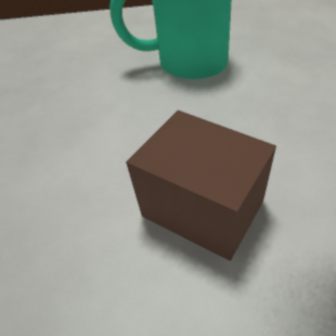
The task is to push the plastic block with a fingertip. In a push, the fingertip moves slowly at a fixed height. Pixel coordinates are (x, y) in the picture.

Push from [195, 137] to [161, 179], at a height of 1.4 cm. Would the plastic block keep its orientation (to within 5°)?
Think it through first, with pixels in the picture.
In the picture, it goes mostly down.
The center of mass is at [203, 183]. Projected to the push's height, it's at [203, 195].
The push's line passes left of the center of mass.
Pushing down, left of the center of mass, turns it counterclockwise.
Answer: No.
